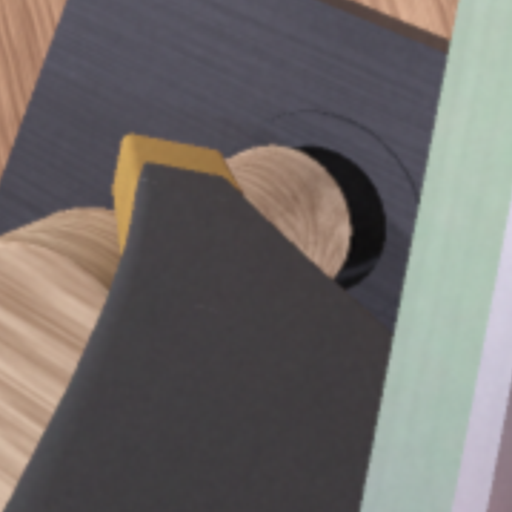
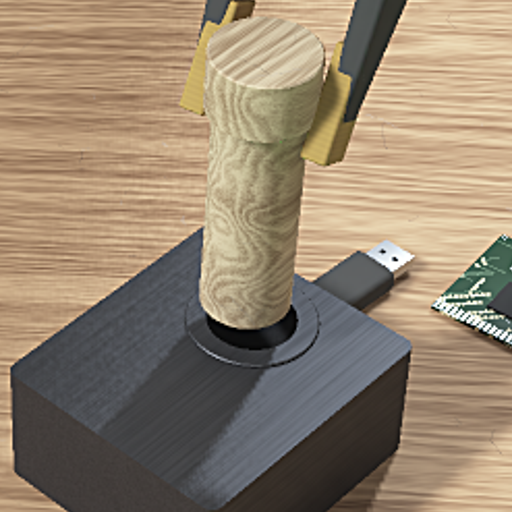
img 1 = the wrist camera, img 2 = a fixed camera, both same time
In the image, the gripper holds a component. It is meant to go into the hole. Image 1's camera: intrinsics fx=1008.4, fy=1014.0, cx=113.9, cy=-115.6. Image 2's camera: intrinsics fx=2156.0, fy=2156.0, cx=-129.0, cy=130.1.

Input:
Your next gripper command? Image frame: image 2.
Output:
Shift the component 2.3 mm right and 3.5 mm away from the camera. Then push it straight in.
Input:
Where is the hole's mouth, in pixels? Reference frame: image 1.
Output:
(313, 219)
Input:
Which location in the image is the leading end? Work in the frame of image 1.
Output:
(276, 221)
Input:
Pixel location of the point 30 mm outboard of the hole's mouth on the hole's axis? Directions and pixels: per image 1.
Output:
(269, 252)
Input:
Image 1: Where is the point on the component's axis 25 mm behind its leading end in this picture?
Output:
(231, 253)
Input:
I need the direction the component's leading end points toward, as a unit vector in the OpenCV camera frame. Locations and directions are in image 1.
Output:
[0.43, 0.10, 0.90]
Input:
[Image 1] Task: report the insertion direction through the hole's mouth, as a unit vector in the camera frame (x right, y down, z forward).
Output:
[0.42, 0.12, 0.90]
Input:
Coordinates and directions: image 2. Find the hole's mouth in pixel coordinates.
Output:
(251, 318)
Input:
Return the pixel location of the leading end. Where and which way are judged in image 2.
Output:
(245, 296)
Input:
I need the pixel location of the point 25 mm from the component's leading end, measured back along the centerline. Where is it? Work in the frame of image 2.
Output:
(250, 233)
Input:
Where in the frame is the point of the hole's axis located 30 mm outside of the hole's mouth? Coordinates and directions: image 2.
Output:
(256, 242)
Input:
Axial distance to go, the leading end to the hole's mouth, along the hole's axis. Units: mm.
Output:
11.7 mm
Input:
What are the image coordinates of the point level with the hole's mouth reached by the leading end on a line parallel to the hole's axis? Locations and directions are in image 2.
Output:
(243, 325)
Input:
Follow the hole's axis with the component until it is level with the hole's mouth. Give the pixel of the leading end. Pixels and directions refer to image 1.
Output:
(293, 210)
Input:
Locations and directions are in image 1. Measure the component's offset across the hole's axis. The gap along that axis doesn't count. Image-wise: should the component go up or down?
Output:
Down
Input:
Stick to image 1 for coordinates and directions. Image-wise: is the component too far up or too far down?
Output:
Too far up
